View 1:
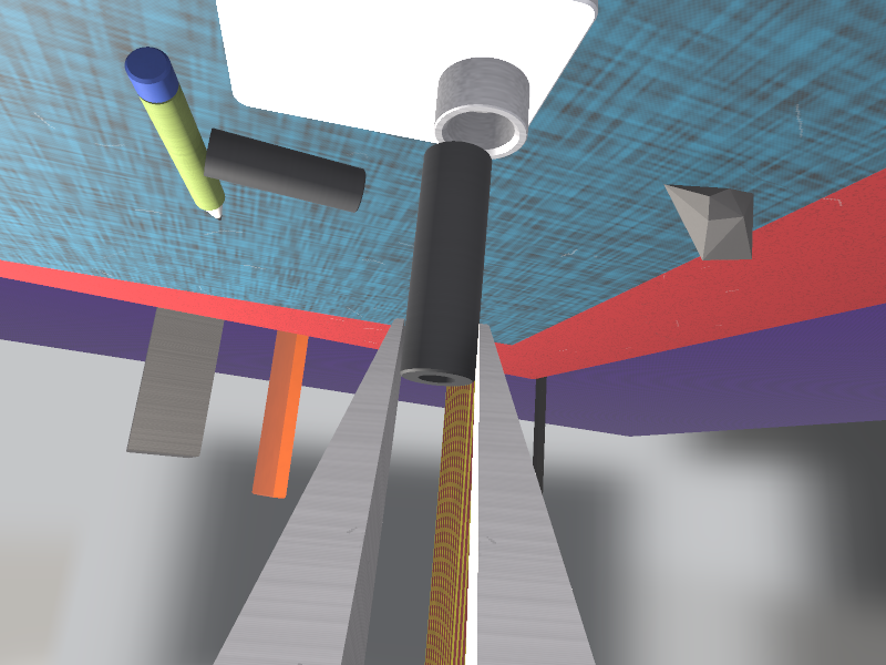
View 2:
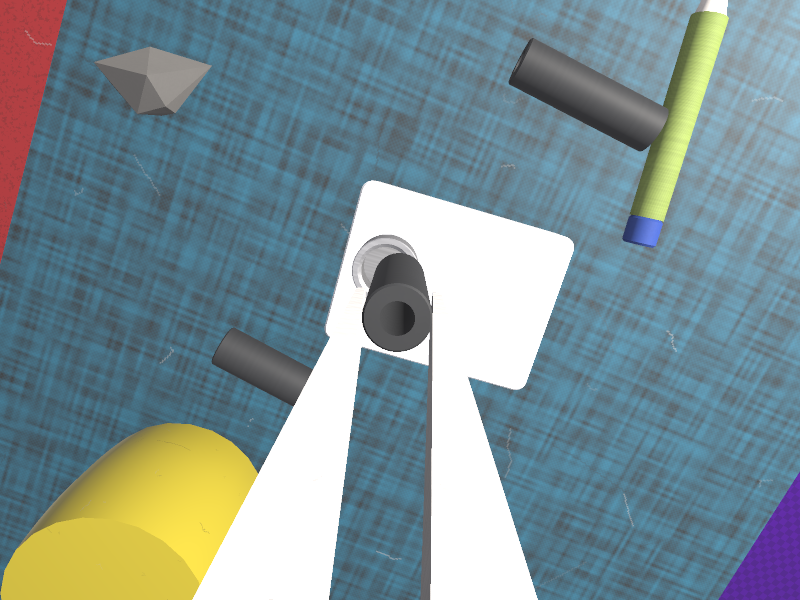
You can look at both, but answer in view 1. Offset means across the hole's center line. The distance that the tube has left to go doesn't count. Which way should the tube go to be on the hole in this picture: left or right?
right
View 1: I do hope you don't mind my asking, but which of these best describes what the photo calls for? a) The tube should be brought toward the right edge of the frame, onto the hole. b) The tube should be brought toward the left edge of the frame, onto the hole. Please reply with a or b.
a
